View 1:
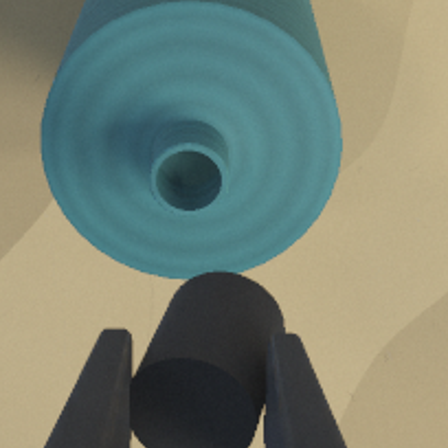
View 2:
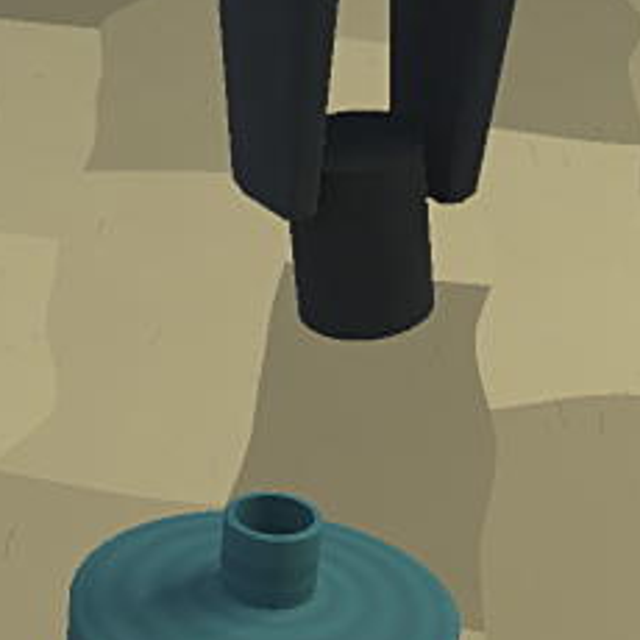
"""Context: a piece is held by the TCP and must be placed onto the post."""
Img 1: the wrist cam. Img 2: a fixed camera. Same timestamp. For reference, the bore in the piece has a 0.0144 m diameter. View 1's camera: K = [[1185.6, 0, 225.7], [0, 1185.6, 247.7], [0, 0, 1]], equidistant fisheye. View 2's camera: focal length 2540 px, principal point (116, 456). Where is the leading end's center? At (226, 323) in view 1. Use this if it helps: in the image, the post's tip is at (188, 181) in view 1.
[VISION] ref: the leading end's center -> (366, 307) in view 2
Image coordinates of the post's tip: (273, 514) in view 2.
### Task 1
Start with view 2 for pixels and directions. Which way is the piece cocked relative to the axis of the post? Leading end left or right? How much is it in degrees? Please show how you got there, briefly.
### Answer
Leading end at (366, 307)
20 mm back along its center line: (354, 172)
If it were straight, that would be at (382, 166)
The difference has a component of 27.4 px left
At about 7.8 px/mm, that's 27.4 / 7.8 = 3.5 mm
Its tail end leans asin(3.5 / 20) = 10° that way, so its leading end points right
=> right, 10 deg
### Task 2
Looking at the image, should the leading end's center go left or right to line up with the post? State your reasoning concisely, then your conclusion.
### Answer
Leading end at (366, 307), post at (273, 514)
Gap along the axis ≈ 34.6 mm
Pushed straight on, it lands at (340, 534)
Its miss has a component of 68.1 px right
Scale that way ≈ 7.18 px/mm
Offset = 68.1 / 7.18 = 9.5 mm
=> left
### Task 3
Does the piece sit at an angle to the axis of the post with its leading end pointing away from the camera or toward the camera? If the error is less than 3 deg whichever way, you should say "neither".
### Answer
away
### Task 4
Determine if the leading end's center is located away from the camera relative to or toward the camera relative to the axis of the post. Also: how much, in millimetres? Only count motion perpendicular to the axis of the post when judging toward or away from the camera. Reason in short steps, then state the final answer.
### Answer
View 2: leading end at (366, 307), post at (273, 514)
View 1: leading end at (226, 323), post at (188, 181)
Let g be the gap along the axis, d the offset away from view 2's camera, and s the offset to the right in view 2
s ≈ 9.5 mm
In view 2 it looks 28.5 mm out along the axis: 0.87 g + 0.49 d - 0.01 s = 28.5
In view 1 it looks 21.0 mm out along the axis: 0.41 g - 0.81 d + 0.42 s = 21.0
Solving: g = 34.8 mm, d = -3.4 mm
=> toward, 3.4 mm
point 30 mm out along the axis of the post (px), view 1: (183, 263)
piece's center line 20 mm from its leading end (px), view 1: (197, 396)
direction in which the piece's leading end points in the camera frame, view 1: [0.20, -0.44, 0.87]
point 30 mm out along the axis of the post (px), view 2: (293, 321)
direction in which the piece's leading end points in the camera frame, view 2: [0.13, 0.84, 0.53]
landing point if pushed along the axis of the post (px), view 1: (225, 221)
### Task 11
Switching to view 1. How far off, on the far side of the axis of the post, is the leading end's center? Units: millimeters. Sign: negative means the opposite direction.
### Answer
7.6
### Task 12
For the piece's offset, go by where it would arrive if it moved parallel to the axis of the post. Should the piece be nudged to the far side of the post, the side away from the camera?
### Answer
No
